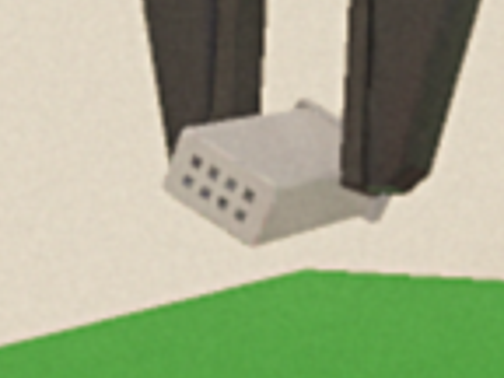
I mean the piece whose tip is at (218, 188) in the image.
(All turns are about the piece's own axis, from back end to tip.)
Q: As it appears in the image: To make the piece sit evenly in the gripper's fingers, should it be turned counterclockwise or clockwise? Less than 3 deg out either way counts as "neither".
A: counterclockwise

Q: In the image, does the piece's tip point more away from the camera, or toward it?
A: toward

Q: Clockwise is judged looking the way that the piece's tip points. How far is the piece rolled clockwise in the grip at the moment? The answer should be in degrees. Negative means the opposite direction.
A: -32

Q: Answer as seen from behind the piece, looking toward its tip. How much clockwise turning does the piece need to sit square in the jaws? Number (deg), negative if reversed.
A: 32
